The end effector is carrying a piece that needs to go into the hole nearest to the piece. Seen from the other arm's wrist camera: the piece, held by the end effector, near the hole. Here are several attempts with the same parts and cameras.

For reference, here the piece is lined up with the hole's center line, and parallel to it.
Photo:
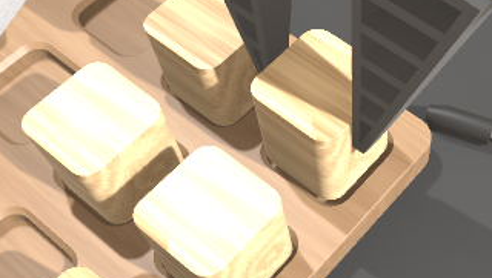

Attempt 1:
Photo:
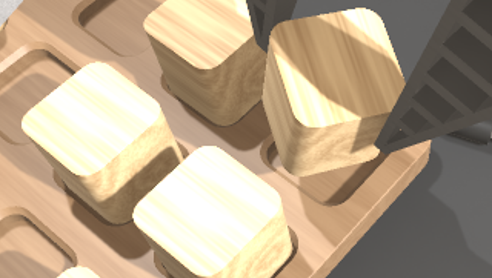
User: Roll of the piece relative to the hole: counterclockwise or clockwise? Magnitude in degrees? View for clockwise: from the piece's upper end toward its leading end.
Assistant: clockwise, 32°
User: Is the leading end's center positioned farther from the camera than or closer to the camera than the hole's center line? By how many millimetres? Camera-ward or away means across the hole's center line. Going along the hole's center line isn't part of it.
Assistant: closer, 2.1 mm
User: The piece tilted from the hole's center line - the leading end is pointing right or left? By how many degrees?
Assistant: left, 10°
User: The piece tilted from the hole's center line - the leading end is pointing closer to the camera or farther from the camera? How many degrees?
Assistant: farther, 10°

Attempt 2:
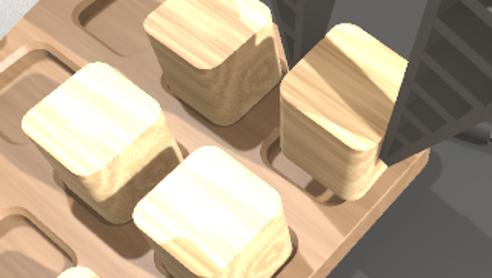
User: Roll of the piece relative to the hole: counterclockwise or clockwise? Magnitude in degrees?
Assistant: counterclockwise, 2°
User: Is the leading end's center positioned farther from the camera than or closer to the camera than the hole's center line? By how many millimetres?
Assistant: closer, 5.0 mm
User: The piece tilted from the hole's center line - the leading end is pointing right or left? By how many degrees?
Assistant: left, 6°
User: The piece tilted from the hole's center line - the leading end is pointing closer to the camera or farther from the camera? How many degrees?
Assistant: farther, 6°

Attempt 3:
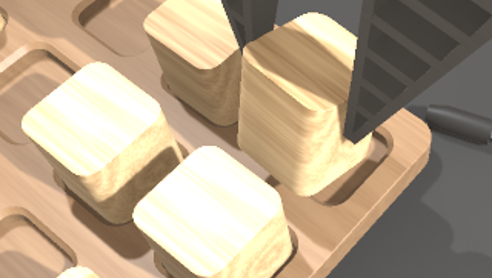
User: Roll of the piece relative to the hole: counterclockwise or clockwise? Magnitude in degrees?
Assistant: clockwise, 3°
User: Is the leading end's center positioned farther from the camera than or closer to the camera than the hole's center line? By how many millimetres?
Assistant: closer, 7.8 mm
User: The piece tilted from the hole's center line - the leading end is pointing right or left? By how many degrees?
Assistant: left, 12°
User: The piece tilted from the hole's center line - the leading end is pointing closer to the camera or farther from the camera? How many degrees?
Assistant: closer, 10°
